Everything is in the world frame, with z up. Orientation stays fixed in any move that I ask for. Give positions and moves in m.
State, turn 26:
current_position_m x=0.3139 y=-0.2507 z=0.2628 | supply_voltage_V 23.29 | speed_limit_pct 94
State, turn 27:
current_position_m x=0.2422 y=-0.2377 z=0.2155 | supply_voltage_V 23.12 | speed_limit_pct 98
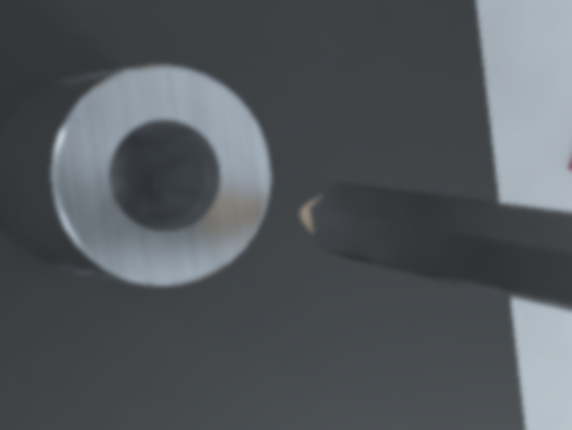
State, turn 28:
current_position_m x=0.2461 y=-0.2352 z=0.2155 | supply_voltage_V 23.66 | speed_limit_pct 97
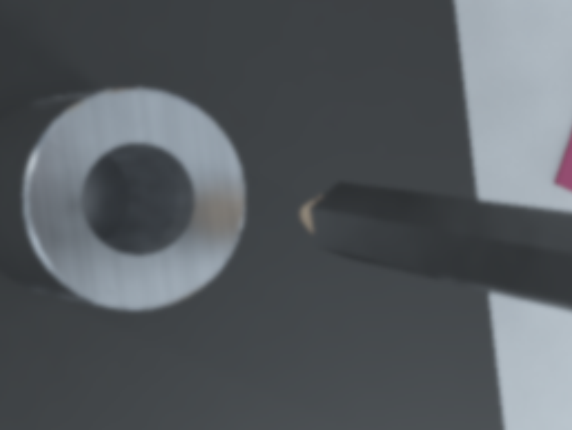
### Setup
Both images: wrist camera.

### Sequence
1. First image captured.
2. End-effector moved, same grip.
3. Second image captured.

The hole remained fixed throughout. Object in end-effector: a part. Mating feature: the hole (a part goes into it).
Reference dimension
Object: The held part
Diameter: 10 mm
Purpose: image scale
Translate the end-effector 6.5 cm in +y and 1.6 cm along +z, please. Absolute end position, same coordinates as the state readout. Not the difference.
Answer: x=0.2461 y=-0.1702 z=0.2315
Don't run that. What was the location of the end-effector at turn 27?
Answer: x=0.2422 y=-0.2377 z=0.2155
